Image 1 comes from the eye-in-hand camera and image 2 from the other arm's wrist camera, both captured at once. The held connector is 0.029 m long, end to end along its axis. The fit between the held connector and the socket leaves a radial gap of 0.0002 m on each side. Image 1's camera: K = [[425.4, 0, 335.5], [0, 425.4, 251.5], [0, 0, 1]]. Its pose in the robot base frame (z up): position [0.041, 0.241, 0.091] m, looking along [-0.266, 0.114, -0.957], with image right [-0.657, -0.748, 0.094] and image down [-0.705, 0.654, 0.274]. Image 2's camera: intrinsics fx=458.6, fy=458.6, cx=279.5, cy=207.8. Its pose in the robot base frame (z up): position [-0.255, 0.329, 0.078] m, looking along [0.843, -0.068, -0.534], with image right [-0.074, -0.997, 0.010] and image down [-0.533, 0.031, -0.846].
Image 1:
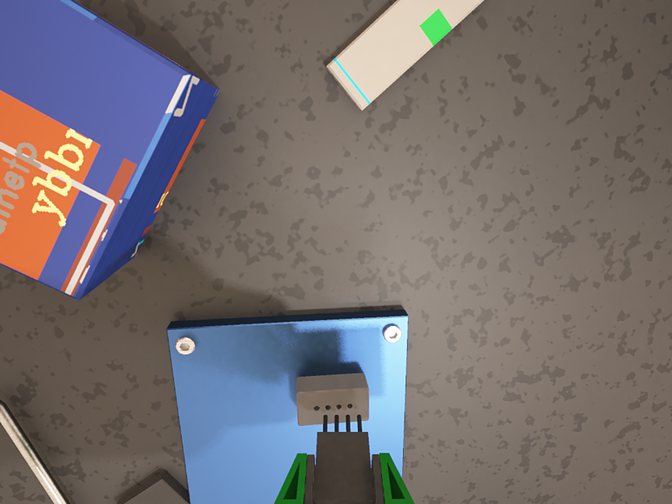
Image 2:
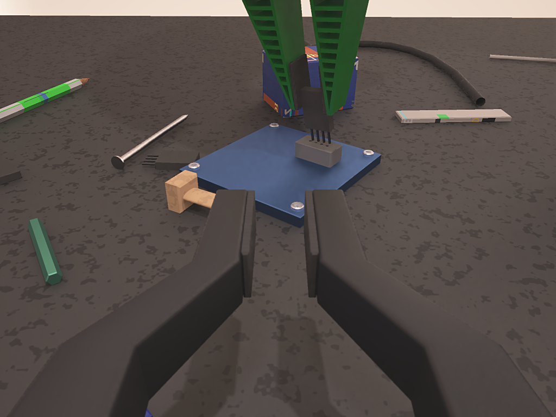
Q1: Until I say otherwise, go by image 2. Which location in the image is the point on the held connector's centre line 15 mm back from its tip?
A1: (318, 115)

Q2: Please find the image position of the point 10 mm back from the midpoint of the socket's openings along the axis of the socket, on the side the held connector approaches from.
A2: (319, 125)

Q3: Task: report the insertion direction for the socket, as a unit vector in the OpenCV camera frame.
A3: [-0.01, 0.85, 0.53]

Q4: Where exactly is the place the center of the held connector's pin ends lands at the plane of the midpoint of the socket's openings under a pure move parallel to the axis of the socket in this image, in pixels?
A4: (321, 145)

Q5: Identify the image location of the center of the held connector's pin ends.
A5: (321, 141)

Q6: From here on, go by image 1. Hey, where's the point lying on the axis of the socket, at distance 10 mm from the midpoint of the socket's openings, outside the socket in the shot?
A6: (336, 428)

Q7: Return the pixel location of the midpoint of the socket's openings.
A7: (333, 407)

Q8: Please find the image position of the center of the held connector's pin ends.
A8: (342, 416)

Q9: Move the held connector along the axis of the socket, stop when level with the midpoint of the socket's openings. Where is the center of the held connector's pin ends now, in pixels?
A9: (341, 411)

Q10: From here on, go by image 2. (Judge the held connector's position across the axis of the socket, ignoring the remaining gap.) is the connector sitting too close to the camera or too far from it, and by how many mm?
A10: too close to the camera, 3 mm

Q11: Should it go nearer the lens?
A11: No

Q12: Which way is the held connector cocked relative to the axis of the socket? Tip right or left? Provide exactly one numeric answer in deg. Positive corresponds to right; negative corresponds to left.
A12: 9.3

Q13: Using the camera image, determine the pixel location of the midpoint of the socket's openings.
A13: (318, 143)

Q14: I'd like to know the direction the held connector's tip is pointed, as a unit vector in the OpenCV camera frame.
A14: [0.16, 0.80, 0.58]

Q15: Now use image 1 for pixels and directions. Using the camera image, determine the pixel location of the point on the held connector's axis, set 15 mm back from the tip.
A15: (342, 457)

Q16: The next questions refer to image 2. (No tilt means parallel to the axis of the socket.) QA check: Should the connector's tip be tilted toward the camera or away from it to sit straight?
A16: The tip should be tilted 5.0° toward the camera.
